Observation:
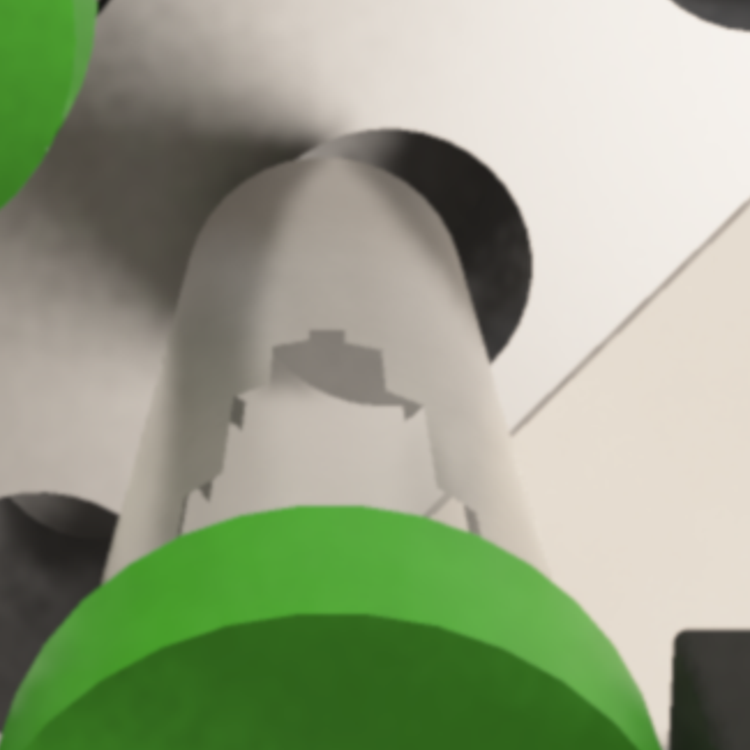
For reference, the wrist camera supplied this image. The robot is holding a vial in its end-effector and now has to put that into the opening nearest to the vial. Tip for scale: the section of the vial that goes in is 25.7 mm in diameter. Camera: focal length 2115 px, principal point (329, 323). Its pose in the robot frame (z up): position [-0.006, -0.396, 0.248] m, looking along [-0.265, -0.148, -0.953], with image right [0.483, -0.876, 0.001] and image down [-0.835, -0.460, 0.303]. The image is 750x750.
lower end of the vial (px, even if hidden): (324, 291)
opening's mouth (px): (387, 270)
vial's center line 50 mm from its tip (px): (325, 456)
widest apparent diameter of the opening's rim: 290 px
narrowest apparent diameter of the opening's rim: 276 px
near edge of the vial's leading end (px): (317, 169)
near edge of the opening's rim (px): (382, 128)
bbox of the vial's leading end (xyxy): [201, 170, 447, 409]
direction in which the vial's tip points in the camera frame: [0.00, -0.25, 0.97]
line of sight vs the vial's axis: 13.4°
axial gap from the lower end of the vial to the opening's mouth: 6 mm
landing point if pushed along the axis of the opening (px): (324, 273)
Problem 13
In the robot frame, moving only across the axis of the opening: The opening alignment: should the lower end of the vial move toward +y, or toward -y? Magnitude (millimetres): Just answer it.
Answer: -y, 5 mm
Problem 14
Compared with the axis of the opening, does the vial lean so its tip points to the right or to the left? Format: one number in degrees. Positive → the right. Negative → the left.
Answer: -0.4
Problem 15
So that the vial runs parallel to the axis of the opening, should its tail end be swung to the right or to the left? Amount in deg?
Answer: left, 0.4°
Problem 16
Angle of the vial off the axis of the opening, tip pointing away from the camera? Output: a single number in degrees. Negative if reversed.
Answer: 3.3
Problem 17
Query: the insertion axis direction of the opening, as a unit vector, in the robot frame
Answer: [0.00, 0.00, -1.00]
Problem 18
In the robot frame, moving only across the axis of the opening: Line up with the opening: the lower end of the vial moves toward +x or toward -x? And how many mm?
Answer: +x, 3 mm
